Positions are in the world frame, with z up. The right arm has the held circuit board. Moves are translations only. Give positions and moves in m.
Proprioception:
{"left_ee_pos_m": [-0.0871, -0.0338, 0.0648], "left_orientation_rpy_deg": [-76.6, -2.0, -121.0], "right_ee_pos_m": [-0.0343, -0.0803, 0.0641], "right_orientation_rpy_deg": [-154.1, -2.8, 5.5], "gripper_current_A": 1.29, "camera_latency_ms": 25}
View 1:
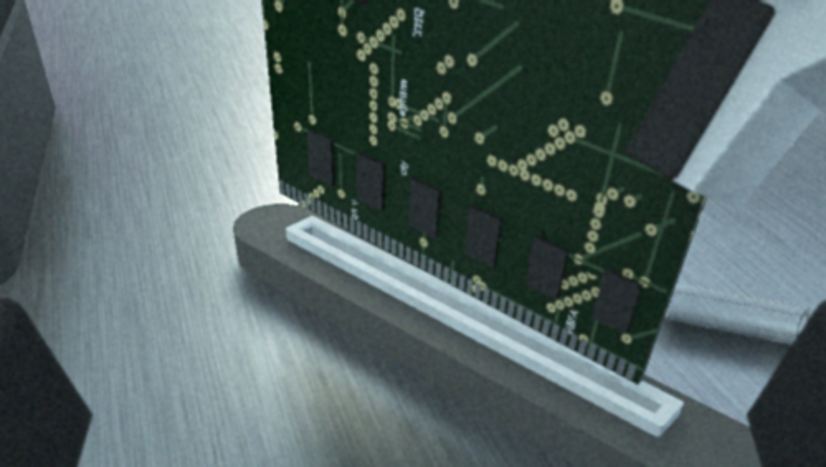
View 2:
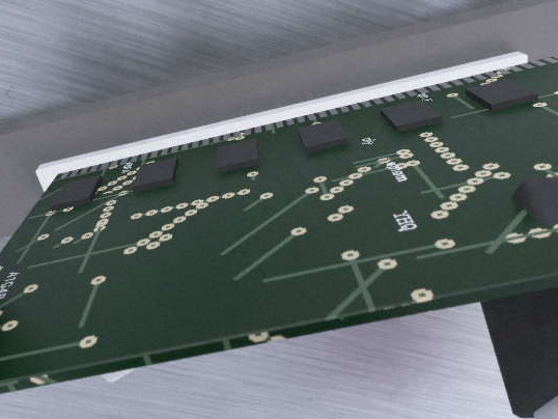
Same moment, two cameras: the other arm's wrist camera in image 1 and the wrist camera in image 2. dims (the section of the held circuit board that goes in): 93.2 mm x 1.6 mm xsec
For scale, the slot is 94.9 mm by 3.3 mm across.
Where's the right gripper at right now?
[-0.0343, -0.0803, 0.0641]
